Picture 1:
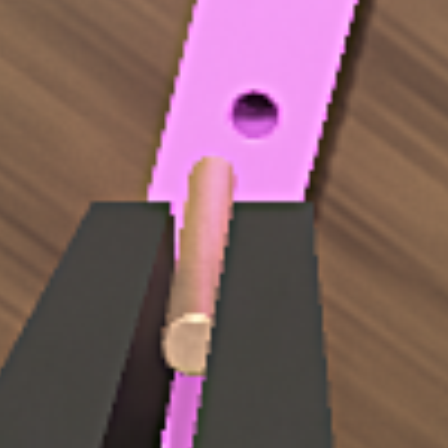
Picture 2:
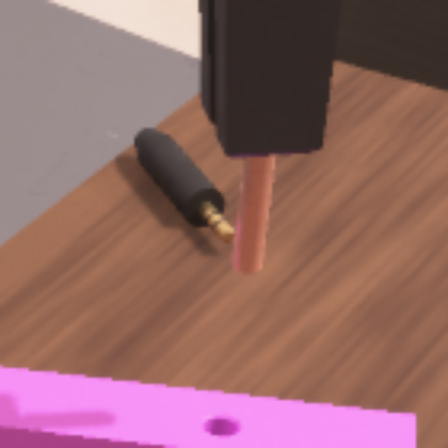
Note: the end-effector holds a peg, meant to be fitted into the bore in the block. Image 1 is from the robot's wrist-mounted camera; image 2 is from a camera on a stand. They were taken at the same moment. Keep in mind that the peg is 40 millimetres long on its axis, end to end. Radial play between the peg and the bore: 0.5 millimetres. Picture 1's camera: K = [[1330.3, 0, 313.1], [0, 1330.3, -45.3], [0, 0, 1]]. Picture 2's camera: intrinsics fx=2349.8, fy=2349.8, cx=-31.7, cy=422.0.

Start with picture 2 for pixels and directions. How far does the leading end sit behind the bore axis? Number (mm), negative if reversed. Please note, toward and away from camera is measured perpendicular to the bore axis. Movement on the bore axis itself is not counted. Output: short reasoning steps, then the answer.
Picture 2: leading end at (246, 266), bore at (220, 425)
Picture 1: leading end at (212, 177), bore at (254, 117)
Let g be the gap along the axis, d the offset away from picture 2's camera, and s the offset to the right in picture 2
s ≈ 0.8 mm
In picture 2 it looks 27.4 mm out along the axis: 0.85 g + 0.53 d = 27.4
In picture 1 it looks -3.5 mm across the axis (right is positive): -0.99 d + 0.12 s = -3.5
Solving: g = 30.0 mm, d = 3.6 mm
Answer: 3.6

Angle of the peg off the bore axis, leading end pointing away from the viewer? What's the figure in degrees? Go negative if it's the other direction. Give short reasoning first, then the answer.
If it were straight, the peg would be seen about 62° from end-on
It's seen about 59° from end-on
Its tail end leans 62 - 59 = 3° toward the viewer, so its leading end points away from the viewer
Answer: 3
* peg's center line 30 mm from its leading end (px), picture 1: (200, 295)
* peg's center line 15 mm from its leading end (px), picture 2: (255, 189)
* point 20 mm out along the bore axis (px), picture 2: (233, 326)
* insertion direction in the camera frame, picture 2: [-0.05, 0.84, 0.54]
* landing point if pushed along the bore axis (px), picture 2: (226, 415)
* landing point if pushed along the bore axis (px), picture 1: (230, 104)
